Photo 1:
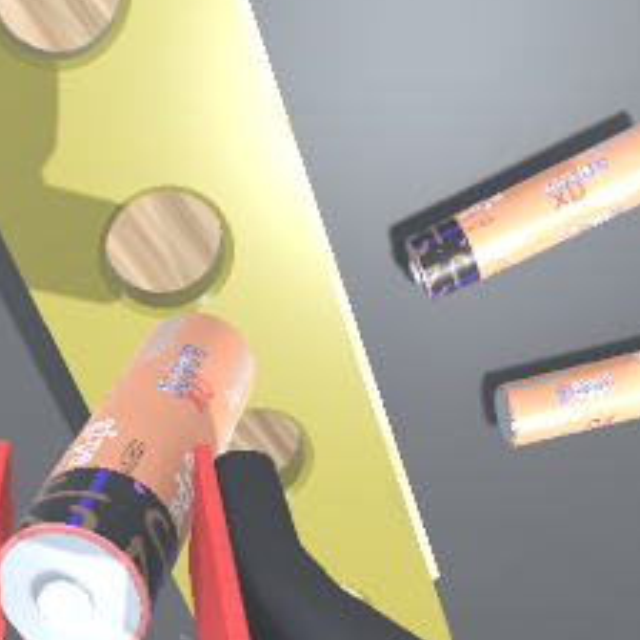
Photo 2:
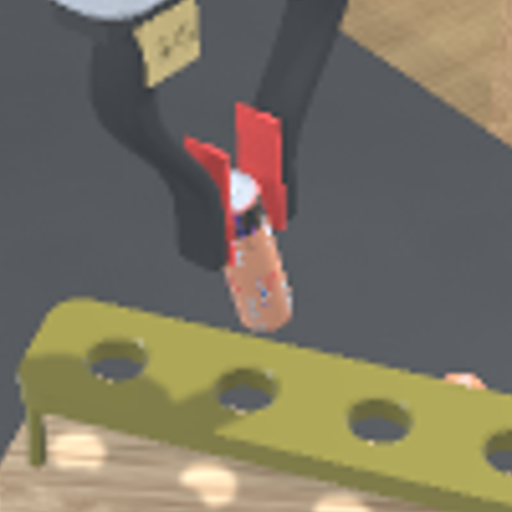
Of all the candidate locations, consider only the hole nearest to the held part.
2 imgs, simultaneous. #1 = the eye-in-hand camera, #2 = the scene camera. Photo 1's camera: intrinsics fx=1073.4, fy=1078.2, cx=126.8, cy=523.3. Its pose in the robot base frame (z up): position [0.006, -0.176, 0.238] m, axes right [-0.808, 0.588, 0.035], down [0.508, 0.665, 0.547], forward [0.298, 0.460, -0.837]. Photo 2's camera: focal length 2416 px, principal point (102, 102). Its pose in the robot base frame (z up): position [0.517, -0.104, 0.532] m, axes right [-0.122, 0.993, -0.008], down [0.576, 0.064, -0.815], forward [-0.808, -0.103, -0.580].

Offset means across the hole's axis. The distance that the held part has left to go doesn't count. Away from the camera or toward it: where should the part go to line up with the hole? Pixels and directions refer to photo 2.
Away from it

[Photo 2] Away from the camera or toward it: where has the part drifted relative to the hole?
Toward it

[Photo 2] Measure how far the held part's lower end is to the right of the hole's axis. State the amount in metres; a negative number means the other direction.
0.0047

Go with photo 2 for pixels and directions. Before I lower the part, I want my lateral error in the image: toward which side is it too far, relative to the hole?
The right.

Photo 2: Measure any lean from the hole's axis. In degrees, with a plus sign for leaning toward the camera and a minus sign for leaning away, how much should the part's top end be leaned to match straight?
-13°

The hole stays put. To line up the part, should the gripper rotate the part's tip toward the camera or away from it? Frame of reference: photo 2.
Rotate the tip 13° toward the camera.

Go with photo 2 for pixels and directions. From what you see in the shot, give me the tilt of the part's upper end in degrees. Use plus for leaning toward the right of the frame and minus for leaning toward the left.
-12°

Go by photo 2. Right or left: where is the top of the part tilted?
left
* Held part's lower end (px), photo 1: (197, 366)
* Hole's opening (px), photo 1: (166, 254)
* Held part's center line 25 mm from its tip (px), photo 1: (144, 461)
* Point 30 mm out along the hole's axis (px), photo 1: (182, 339)
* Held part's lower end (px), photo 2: (266, 310)
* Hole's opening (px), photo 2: (245, 387)
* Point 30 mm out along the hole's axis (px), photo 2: (248, 302)
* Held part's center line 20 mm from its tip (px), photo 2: (252, 264)
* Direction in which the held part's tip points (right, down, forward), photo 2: [0.23, 0.65, 0.72]
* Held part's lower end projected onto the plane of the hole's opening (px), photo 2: (263, 390)
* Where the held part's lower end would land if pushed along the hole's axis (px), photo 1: (180, 283)

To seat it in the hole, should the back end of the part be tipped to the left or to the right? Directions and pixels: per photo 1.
right
